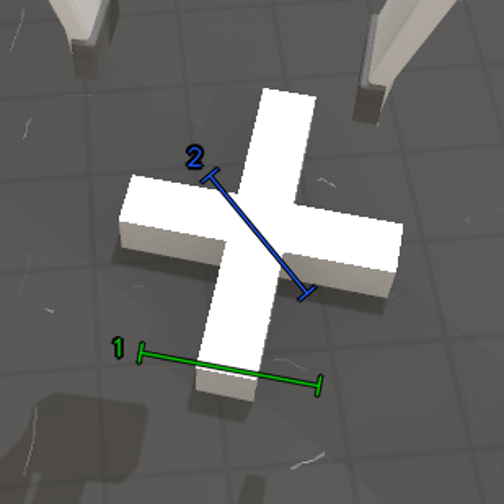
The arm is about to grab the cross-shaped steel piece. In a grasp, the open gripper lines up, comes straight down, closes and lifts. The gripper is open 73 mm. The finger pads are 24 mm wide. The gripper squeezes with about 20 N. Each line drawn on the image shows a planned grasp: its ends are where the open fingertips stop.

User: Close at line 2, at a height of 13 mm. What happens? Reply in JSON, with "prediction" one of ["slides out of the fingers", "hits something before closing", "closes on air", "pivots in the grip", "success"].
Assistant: {"prediction": "success"}
